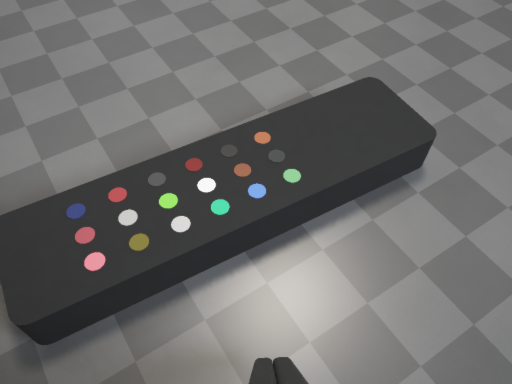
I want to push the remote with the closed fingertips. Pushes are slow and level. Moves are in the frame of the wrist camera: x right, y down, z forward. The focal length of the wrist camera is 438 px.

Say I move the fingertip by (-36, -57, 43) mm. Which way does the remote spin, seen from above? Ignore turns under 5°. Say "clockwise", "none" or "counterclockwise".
clockwise
